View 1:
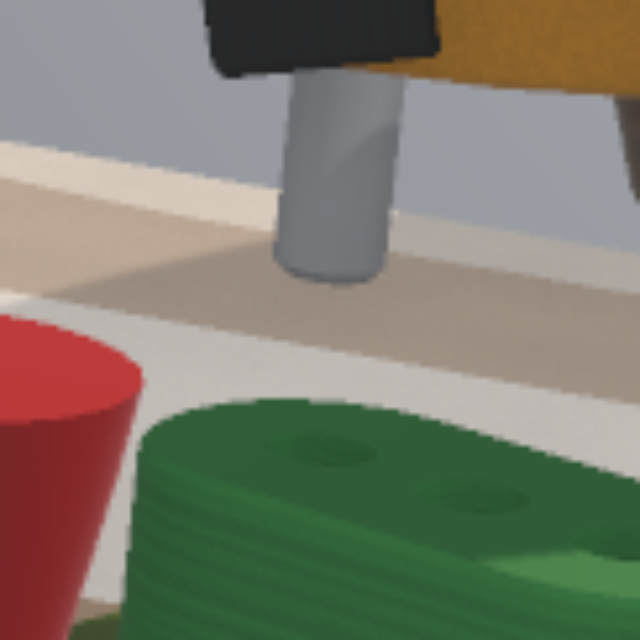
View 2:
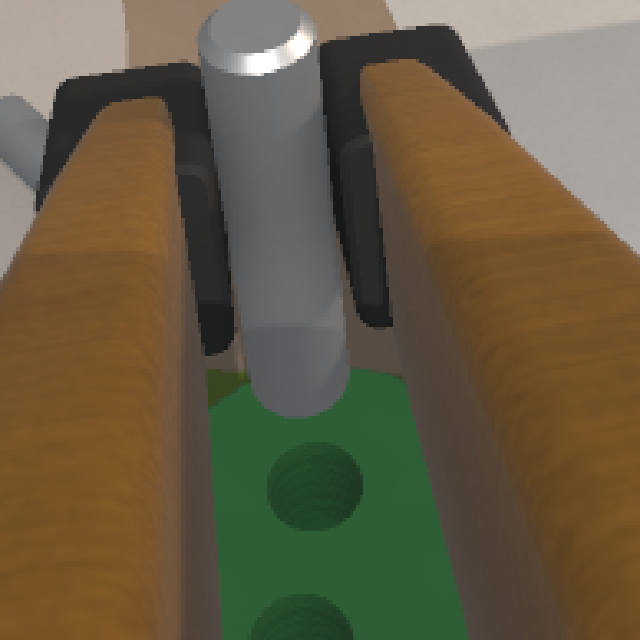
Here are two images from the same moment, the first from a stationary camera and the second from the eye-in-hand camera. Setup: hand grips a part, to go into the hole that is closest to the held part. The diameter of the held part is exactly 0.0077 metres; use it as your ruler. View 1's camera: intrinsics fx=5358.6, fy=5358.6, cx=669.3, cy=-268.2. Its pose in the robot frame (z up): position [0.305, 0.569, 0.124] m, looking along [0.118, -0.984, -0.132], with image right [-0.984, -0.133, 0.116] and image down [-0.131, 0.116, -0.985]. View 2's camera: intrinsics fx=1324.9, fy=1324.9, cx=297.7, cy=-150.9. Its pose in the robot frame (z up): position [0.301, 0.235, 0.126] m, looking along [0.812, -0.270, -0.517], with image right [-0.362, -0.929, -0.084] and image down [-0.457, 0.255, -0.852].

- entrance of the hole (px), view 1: (319, 449)
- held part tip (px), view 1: (327, 273)
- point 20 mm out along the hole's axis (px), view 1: (350, 164)
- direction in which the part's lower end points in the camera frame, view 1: [-0.12, 0.98, 0.13]
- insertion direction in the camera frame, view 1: [-0.12, 0.98, 0.13]
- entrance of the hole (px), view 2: (314, 485)
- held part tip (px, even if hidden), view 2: (300, 381)
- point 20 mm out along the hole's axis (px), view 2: (293, 322)
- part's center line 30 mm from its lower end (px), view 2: (263, 88)
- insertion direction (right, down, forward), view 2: [0.08, 0.85, 0.52]
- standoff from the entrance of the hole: 12.2 mm
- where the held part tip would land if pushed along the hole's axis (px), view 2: (312, 476)
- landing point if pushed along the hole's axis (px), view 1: (308, 446)
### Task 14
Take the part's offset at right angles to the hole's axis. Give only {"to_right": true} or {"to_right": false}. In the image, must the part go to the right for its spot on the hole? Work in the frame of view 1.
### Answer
{"to_right": true}
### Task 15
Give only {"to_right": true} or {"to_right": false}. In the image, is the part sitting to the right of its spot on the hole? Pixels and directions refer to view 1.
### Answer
{"to_right": false}
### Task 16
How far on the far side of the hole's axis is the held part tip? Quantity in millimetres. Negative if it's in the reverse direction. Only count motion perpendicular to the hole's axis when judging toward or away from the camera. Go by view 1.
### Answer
0.3
